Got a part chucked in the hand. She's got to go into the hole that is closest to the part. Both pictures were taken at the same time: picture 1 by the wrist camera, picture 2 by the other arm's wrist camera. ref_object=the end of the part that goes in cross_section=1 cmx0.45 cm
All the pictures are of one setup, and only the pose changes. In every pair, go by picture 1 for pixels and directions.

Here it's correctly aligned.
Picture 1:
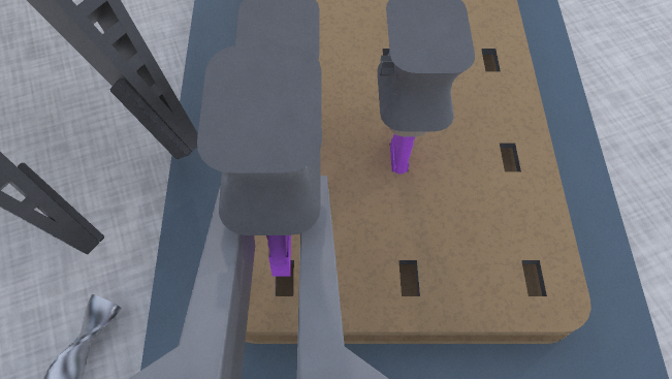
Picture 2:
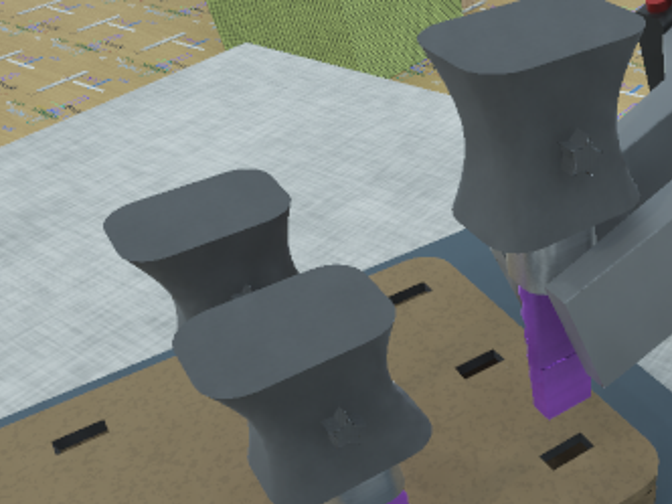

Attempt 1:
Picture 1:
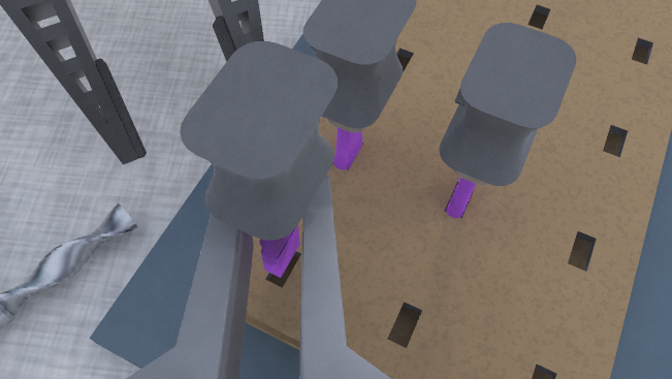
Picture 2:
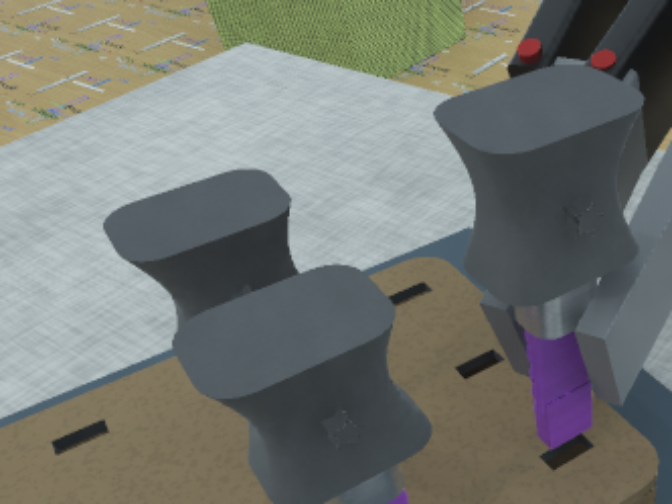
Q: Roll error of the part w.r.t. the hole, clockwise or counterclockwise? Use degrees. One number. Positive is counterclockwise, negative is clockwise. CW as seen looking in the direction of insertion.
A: 0
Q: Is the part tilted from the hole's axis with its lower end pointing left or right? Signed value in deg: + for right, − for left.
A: 0
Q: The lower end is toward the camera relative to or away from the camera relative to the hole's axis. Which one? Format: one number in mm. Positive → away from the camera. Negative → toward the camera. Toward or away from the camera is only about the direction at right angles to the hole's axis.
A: 0.0
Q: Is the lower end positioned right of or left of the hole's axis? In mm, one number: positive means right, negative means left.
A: 0.0
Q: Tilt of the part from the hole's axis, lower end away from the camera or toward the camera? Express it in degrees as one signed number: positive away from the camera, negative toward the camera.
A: 0
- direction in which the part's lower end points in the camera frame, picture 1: [0.00, 0.48, 0.88]

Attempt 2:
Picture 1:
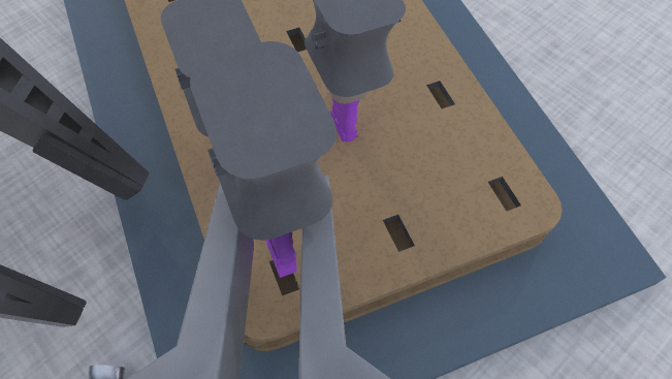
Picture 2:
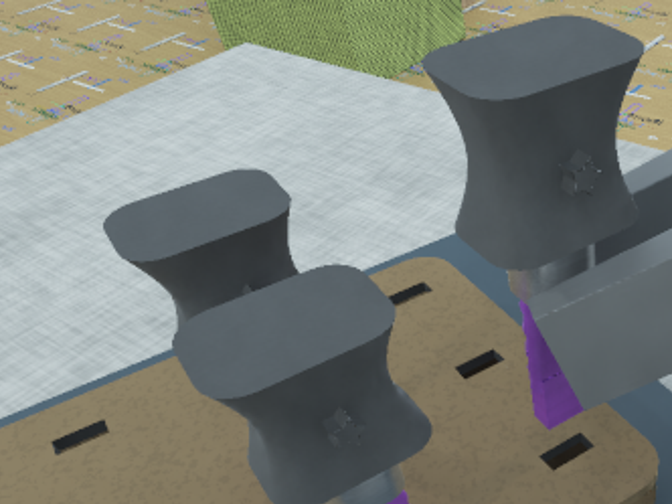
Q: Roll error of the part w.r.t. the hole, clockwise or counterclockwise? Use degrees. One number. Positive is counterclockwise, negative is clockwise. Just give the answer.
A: 0
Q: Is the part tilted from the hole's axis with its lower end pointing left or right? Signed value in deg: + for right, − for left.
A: 0
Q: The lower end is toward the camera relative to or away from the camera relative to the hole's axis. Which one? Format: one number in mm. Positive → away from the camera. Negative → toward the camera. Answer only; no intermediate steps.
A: +0.2
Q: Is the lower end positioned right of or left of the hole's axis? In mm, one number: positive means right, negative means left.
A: -0.1
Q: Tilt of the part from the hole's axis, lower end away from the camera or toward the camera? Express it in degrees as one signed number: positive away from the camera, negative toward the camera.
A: 0
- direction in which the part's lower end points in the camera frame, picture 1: [0.00, 0.48, 0.88]

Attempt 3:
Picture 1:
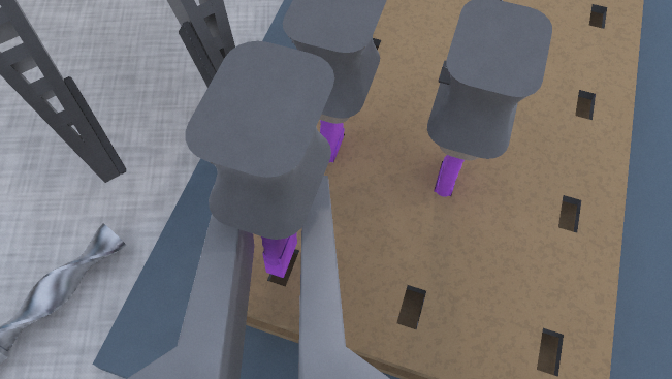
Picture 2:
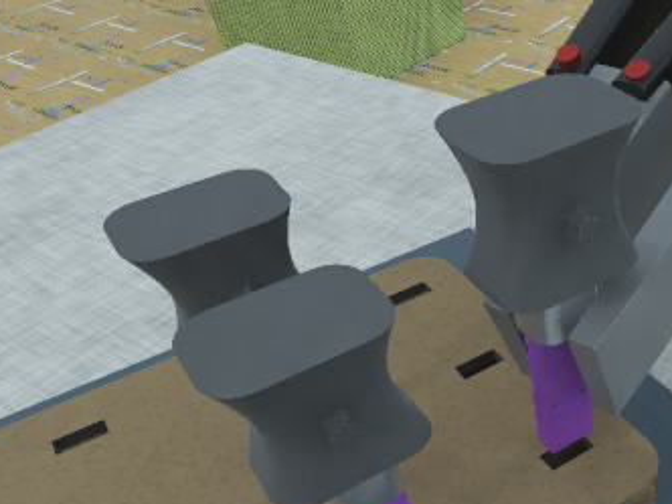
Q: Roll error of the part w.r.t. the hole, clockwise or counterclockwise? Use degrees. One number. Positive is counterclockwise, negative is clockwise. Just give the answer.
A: 0
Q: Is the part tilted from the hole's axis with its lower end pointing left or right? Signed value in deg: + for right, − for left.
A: 0
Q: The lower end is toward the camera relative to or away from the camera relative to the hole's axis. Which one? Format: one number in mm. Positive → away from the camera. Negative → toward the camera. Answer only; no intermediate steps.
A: +0.1
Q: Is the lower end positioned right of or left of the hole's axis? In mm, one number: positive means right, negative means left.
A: -0.1
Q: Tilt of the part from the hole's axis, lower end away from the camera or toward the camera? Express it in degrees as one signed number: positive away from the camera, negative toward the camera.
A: 0
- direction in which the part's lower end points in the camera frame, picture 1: [0.00, 0.48, 0.88]

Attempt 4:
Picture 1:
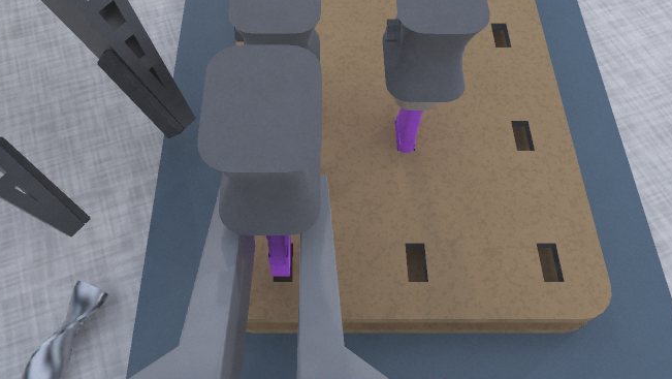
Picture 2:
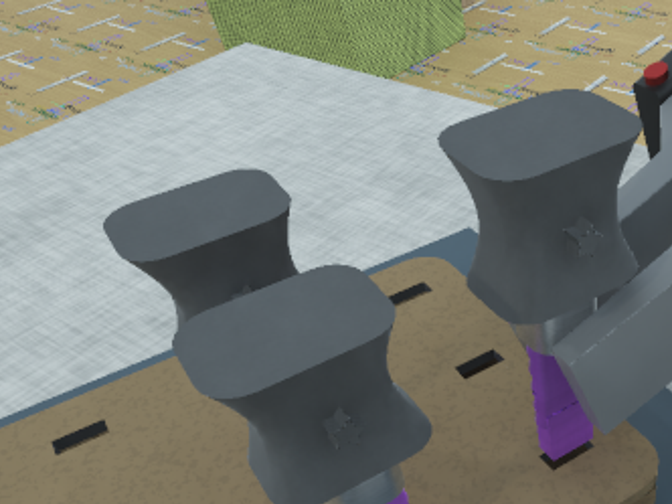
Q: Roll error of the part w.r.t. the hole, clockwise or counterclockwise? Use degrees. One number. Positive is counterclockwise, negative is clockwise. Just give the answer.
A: 0
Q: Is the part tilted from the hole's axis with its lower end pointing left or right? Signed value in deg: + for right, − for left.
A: 0
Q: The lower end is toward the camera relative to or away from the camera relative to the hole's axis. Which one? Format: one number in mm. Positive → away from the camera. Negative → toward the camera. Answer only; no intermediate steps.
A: +0.1
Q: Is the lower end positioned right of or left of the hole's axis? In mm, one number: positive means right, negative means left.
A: -0.2
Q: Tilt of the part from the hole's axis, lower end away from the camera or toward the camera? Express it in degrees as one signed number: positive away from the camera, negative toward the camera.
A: 0
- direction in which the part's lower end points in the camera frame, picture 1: [0.00, 0.48, 0.88]

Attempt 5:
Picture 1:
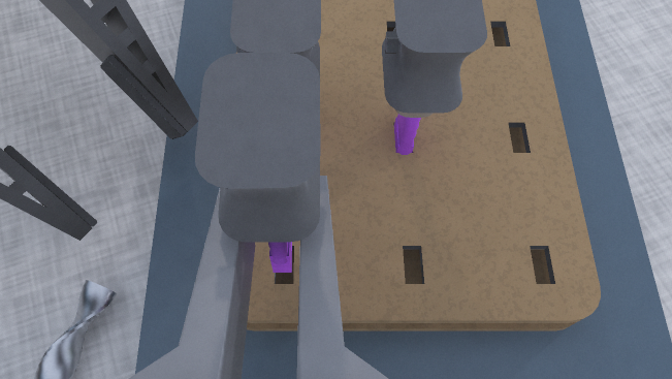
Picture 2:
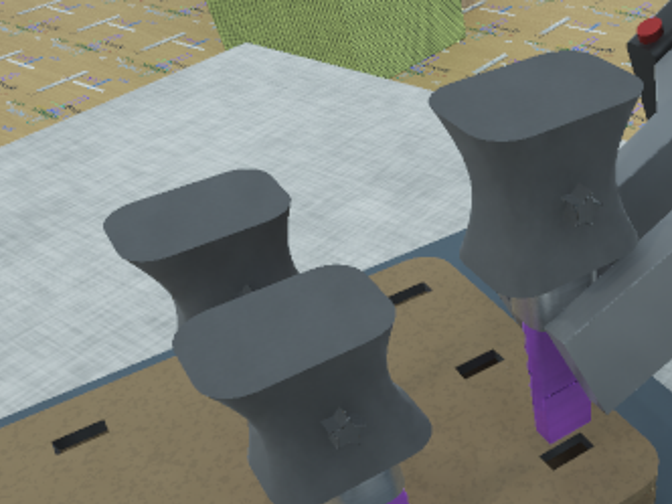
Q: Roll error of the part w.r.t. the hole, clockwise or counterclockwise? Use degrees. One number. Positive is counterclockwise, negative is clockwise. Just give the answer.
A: 0
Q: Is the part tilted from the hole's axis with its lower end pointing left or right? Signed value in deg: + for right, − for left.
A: 0
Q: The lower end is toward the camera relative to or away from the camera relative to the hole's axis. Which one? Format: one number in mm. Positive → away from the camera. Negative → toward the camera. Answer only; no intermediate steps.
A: +0.2
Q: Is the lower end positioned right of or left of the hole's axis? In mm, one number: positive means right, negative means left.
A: 0.0
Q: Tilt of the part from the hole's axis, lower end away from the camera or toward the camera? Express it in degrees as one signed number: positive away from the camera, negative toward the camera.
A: 0
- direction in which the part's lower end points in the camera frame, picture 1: [0.01, 0.43, 0.90]
